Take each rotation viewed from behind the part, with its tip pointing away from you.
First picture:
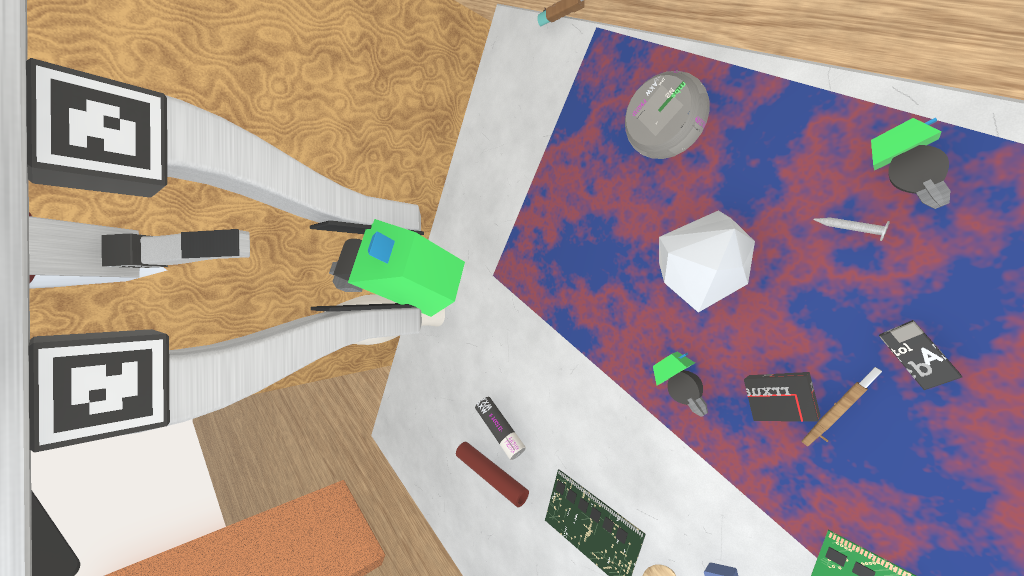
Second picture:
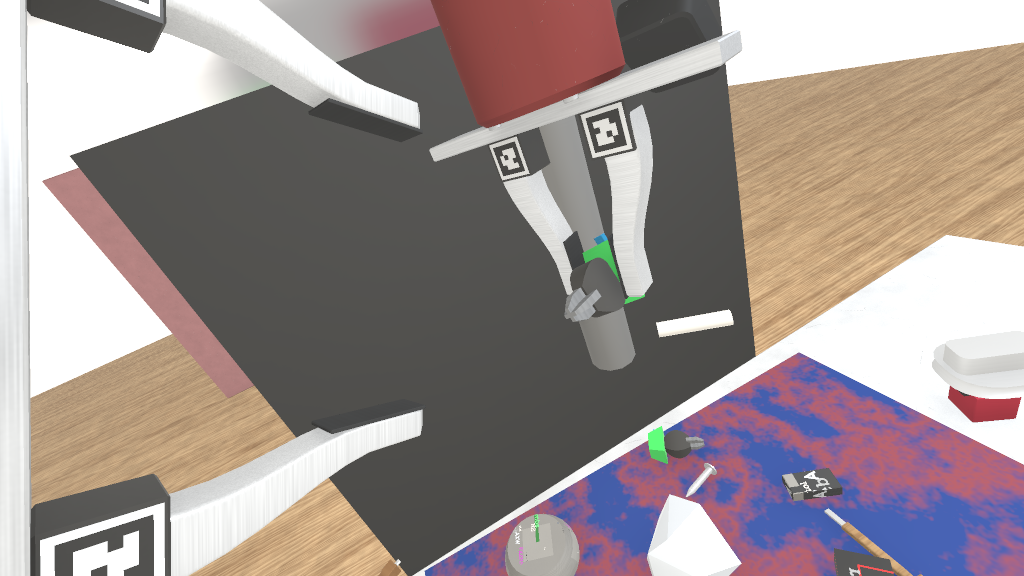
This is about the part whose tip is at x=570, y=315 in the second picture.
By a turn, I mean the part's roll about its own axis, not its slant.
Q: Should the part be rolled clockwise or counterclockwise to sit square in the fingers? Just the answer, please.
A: Counterclockwise
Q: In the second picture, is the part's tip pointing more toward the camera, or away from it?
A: Toward
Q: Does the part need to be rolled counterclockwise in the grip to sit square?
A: Yes
